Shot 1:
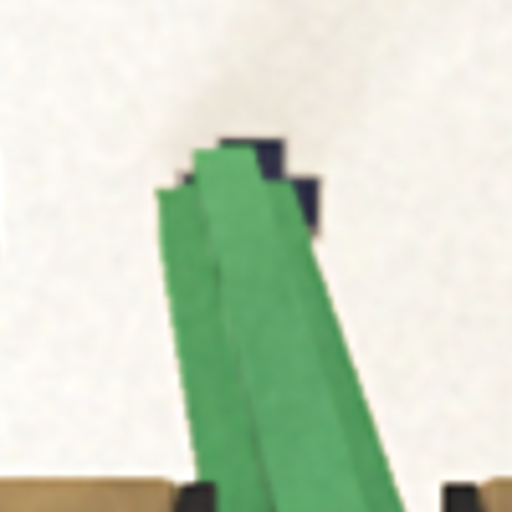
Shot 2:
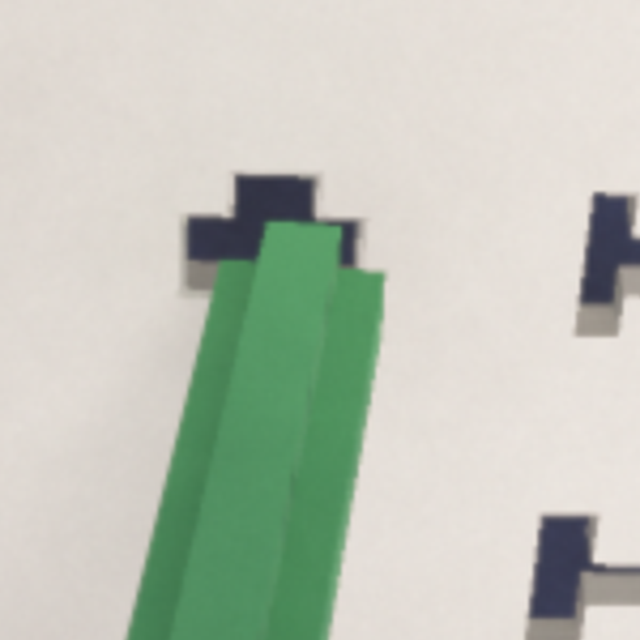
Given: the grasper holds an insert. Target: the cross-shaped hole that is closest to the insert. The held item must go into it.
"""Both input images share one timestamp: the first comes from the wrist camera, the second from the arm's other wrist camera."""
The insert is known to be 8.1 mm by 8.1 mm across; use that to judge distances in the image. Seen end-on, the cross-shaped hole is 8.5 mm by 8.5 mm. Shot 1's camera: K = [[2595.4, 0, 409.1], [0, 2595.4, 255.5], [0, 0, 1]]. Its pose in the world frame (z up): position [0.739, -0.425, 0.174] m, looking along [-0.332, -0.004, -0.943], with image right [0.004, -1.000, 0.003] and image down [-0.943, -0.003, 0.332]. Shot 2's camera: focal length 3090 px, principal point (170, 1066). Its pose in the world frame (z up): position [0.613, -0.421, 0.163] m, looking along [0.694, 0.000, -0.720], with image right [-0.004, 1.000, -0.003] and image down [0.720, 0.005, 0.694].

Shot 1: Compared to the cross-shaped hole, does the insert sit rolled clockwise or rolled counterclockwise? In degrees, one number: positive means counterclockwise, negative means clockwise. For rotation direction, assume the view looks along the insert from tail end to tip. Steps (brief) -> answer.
Across its tip, its midline runs from (155, 215) to (291, 209)
Matched to the cross-shaped hole, that would run from (155, 213) to (291, 211)
So it's rolled about 1° counterclockwise
Answer: 1
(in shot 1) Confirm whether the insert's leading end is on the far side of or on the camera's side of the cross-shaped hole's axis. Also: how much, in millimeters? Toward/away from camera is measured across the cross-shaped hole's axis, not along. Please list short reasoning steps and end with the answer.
Shot 1: tip at (223, 212), cross-shaped hole at (250, 208)
Shot 2: tip at (301, 297), cross-shaped hole at (272, 258)
Let g be the gap along the axis, d the offset away from shot 1's camera, and s the offset to the right in shot 1
s ≈ -1.5 mm
In shot 1 it looks 0.5 mm out along the axis: 0.32 g + 0.95 d + 0.01 s = 0.5
In shot 2 it looks 1.9 mm out along the axis: 0.49 g - 0.84 d - 0.22 s = 1.9
Solving: g = 2.6 mm, d = -0.3 mm
Answer: Camera's side, 0.3 mm
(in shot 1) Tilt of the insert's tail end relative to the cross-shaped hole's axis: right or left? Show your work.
Tip at (223, 212)
30 mm back along its center line: (269, 392)
If it were straight, that would be at (183, 407)
The difference has a component of 81.3 px right
At about 20.66 px/mm, that's 81.3 / 20.66 = 3.9 mm
Its tail end leans asin(3.9 / 30) = 7° that way, so its tip points left
Answer: Right
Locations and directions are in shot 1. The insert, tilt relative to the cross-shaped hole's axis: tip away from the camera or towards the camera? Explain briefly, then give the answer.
If it were straight, the insert would be seen about 19° from end-on
It's seen about 17° from end-on
Its tail end leans 19 - 17 = 2° towards the camera, so its tip points away from the camera
Answer: Away
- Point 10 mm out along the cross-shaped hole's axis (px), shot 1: (240, 263)
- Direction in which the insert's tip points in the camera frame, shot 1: [-0.14, -0.31, 0.94]
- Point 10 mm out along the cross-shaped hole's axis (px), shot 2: (276, 365)
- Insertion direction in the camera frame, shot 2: [0.00, -0.69, 0.72]
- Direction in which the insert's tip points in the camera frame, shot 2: [0.14, -0.70, 0.70]
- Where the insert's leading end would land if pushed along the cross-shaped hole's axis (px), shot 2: (300, 269)
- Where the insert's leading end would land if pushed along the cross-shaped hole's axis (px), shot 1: (226, 198)
